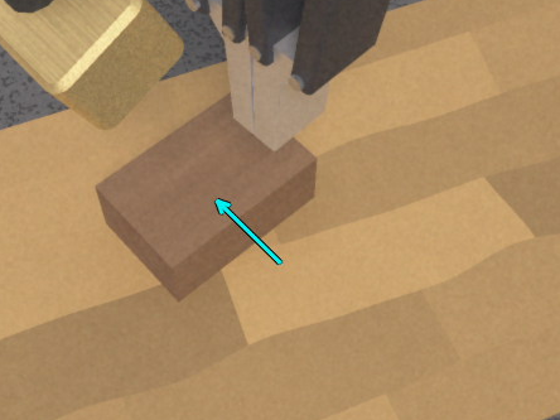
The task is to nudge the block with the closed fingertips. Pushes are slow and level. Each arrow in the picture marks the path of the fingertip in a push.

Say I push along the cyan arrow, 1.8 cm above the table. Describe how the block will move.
It slides along with almost no turn.
